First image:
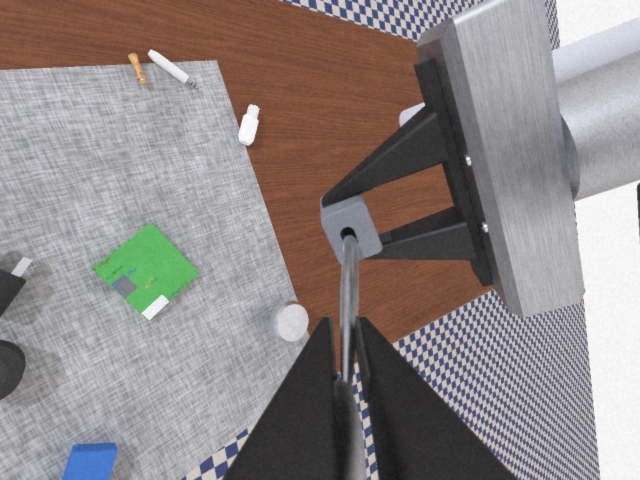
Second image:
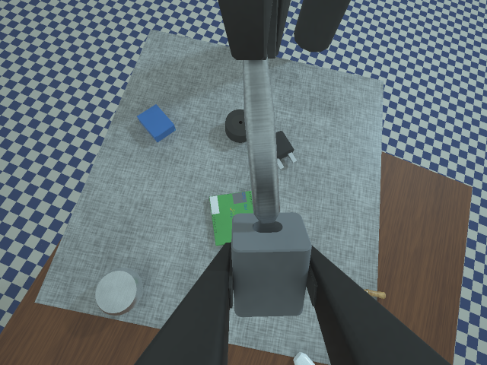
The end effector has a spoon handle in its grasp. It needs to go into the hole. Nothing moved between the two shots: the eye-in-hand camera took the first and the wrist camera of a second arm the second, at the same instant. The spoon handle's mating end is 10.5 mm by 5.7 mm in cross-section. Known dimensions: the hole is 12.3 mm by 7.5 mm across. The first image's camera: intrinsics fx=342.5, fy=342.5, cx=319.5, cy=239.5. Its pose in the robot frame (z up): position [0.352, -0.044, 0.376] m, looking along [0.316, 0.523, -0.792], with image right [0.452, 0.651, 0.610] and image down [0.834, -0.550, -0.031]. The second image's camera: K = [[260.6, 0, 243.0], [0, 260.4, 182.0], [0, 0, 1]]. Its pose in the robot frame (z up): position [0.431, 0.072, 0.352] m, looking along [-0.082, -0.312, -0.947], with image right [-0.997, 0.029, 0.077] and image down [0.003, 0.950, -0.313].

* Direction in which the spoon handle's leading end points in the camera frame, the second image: [0.10, 0.94, 0.33]
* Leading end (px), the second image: [267, 221]
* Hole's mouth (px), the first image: [349, 237]
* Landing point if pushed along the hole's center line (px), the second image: [267, 227]
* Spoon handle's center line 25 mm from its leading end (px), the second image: [262, 159]
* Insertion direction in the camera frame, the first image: [-0.02, -0.40, 0.92]
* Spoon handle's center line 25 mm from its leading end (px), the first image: [350, 270]
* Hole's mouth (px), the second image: [267, 226]
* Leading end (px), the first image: [351, 240]
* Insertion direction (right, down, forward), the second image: [0.02, 0.88, 0.47]
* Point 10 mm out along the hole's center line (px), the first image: [351, 246]
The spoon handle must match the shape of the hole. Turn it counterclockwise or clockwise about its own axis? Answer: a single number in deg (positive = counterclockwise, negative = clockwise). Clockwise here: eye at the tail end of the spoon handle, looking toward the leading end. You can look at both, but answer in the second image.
-1
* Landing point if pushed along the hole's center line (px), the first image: [350, 237]
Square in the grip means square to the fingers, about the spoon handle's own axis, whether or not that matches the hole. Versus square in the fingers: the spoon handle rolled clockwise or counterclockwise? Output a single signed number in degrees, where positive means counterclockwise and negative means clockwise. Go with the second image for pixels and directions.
25
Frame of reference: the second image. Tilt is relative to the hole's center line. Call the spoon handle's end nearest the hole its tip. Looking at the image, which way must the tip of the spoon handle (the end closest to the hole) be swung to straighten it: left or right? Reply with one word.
left
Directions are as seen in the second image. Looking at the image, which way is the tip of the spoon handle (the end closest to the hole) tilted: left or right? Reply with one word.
right
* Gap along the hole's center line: 3.3 mm
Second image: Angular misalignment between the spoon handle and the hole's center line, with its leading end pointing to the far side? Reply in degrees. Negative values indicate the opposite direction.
-8
